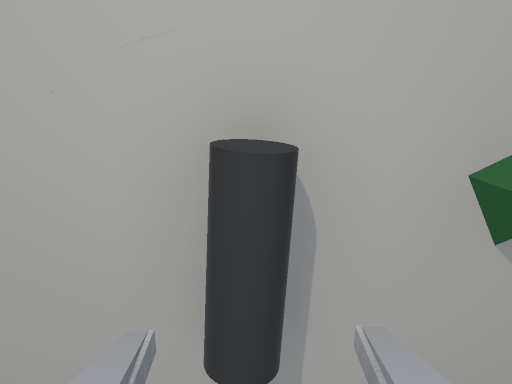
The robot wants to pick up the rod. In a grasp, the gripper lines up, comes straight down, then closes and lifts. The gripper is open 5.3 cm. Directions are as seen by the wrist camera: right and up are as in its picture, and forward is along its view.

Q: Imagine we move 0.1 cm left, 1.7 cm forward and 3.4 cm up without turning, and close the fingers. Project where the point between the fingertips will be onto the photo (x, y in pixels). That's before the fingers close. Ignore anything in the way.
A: (251, 208)

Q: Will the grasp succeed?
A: No.
